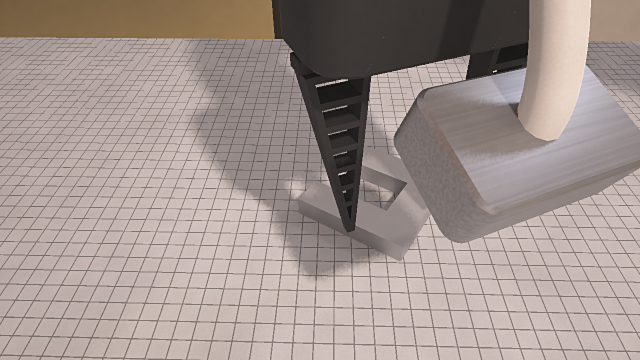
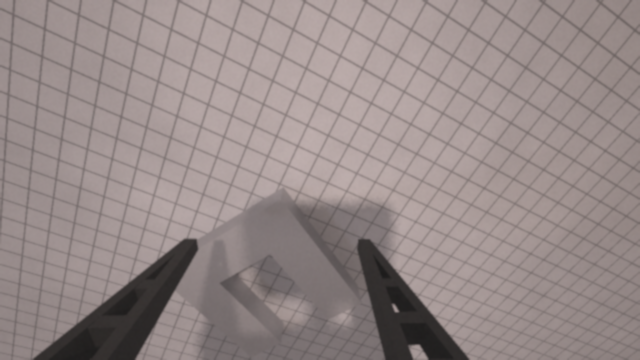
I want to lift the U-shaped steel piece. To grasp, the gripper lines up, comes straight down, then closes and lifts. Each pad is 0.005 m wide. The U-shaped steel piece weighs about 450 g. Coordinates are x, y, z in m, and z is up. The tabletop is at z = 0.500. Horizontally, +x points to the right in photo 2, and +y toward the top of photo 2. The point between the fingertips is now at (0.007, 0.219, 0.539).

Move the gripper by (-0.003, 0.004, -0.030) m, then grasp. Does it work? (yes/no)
no

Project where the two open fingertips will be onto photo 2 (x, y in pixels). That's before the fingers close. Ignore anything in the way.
(215, 198) and (341, 199)

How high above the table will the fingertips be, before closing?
0.009 m

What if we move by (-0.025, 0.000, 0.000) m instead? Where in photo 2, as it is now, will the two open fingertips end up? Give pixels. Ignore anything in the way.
(127, 245) and (291, 246)

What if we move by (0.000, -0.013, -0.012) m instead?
(213, 252) and (351, 252)
